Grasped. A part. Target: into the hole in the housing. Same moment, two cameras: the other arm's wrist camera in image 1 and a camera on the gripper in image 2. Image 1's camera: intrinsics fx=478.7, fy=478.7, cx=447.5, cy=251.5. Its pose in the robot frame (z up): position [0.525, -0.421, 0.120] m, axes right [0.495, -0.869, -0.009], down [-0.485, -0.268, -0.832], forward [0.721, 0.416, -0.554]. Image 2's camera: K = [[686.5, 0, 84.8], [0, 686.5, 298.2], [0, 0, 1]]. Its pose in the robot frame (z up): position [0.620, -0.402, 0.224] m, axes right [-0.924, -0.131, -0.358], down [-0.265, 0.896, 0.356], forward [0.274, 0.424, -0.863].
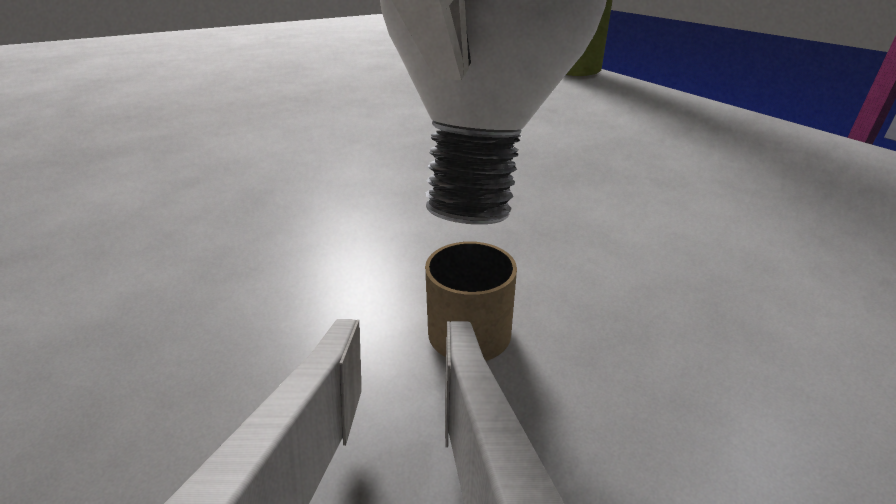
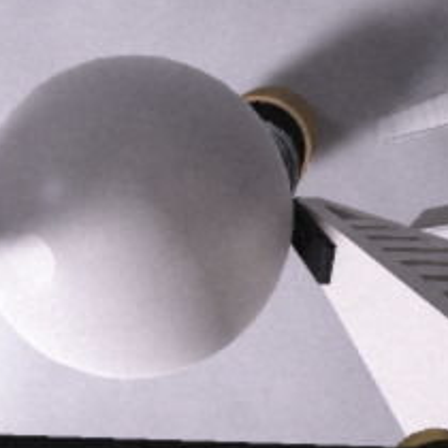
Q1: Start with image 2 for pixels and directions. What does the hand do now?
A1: Tilt the part's tail end 13 degrees right, pivoting on its leading end. Move the part 2 mm left and 1 mm toward the top of the picture. Then push it straight in.

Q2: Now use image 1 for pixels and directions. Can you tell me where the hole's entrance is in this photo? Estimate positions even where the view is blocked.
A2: (470, 265)

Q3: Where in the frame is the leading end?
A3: (467, 211)

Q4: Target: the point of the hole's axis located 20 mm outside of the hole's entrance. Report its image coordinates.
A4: (472, 212)

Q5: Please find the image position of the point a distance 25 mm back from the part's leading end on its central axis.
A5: (476, 126)

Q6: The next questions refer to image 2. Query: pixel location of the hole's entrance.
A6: (254, 151)

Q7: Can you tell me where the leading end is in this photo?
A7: (250, 169)

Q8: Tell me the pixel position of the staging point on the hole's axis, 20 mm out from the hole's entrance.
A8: (242, 165)

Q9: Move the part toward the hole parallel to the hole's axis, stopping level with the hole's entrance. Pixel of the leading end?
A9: (262, 154)

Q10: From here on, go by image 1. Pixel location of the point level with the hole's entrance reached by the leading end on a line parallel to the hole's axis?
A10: (466, 269)

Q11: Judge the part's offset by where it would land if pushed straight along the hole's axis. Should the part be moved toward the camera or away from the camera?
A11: away from the camera

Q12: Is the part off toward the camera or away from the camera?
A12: toward the camera
